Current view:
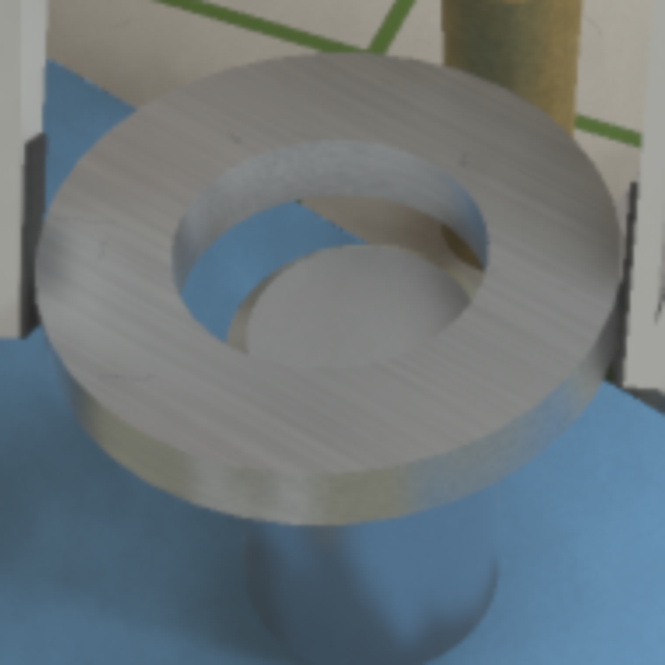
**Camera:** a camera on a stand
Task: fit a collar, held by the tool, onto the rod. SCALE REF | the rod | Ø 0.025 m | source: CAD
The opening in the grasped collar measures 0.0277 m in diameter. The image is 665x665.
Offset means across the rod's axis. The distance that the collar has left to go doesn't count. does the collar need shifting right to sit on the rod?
yes
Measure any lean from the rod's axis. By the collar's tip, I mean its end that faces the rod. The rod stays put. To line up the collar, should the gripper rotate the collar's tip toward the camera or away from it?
Rotate the tip 3.9° away from the camera.
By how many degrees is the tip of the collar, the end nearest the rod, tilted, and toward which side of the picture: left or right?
1.8° to the right
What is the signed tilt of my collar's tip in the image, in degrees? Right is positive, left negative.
1.8°
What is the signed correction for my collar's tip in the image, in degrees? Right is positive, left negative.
-1.8°
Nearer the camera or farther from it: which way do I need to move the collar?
Nearer the camera.
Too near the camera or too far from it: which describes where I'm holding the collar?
Too far from it.
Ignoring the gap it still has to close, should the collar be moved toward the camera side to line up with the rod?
Yes
